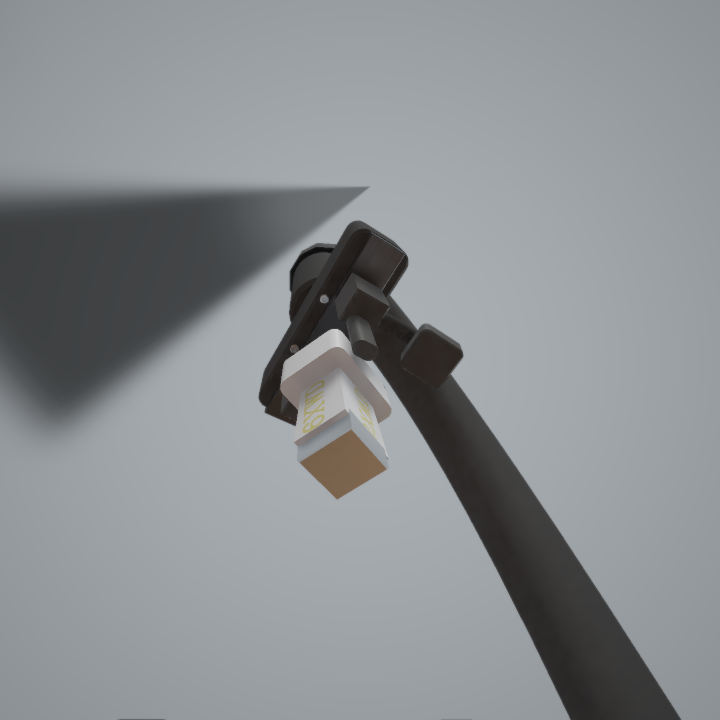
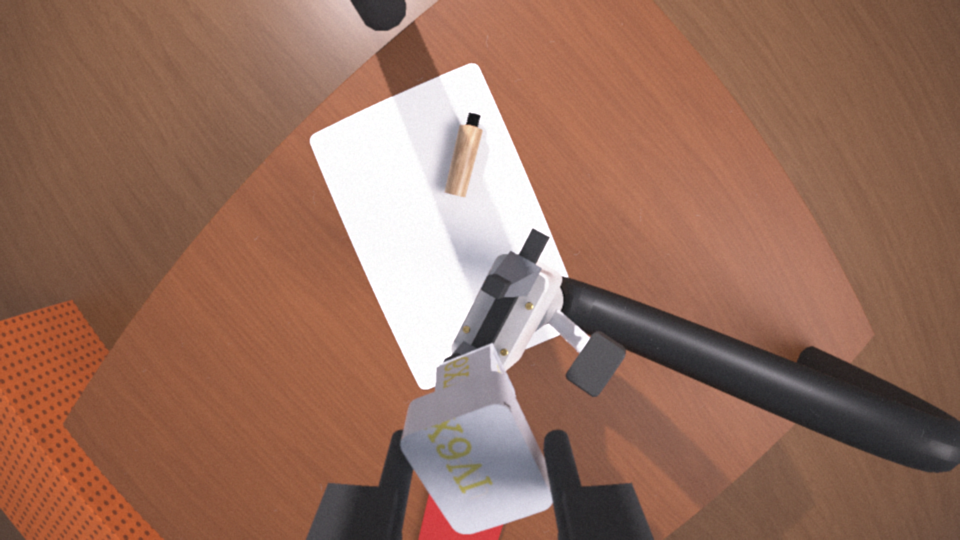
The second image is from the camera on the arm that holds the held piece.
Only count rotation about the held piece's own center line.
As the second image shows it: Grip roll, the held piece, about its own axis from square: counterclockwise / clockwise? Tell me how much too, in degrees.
Counterclockwise, 23 degrees
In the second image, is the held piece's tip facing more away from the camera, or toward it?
Away
